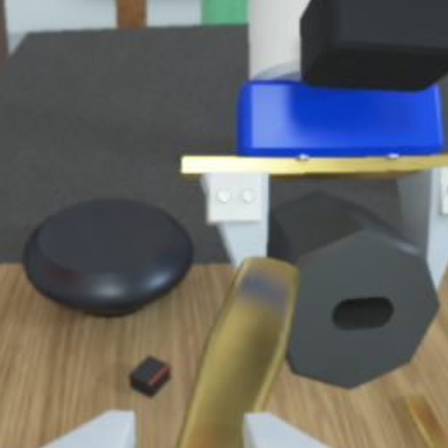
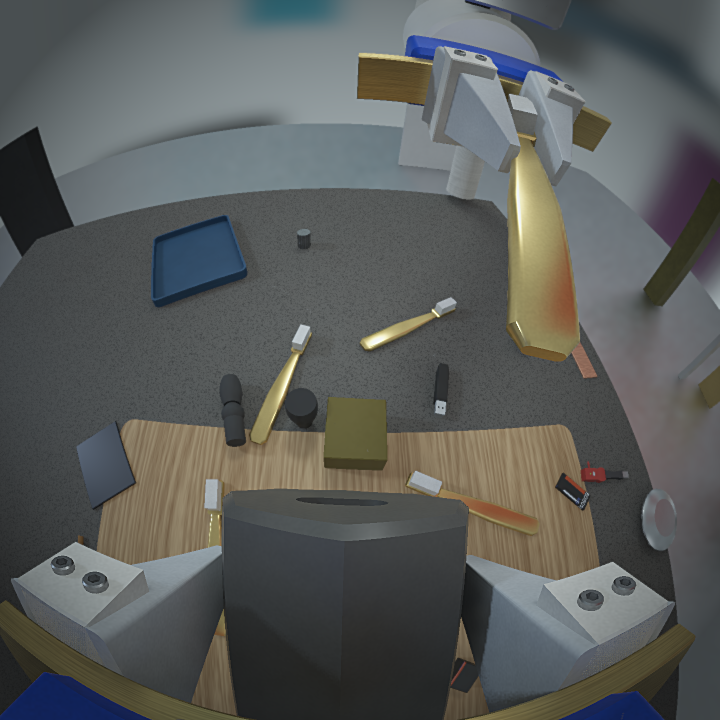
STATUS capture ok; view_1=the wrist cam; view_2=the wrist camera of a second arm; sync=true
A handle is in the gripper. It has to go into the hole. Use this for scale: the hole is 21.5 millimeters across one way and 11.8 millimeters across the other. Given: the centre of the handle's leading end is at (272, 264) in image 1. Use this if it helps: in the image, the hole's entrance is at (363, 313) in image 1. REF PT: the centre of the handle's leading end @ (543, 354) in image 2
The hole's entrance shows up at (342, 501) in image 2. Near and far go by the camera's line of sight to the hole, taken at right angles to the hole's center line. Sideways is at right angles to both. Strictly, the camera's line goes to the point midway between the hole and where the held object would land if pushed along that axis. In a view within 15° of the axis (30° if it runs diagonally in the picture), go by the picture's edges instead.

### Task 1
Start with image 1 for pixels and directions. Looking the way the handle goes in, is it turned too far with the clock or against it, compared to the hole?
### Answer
With it
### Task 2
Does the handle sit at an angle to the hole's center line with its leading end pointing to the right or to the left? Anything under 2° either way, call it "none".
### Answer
Right
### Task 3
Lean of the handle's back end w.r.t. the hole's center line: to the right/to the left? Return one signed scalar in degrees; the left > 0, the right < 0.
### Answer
14.9
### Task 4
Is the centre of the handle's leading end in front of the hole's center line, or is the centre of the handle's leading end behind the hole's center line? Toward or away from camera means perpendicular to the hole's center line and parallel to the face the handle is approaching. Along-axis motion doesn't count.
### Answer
In front
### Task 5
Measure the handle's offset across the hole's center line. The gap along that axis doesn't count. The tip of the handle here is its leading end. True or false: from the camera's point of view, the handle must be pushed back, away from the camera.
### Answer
True
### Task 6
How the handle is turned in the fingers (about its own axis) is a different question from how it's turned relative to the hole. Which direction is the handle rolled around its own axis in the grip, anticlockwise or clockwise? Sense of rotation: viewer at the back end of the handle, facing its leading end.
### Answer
Clockwise
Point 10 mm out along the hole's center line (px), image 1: (371, 325)
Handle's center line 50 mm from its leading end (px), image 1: (237, 371)
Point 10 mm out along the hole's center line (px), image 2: (343, 459)
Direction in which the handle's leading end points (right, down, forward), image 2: [-0.28, 0.88, -0.38]
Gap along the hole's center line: 28 mm
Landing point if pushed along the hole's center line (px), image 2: (552, 511)
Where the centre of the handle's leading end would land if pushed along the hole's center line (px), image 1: (259, 235)
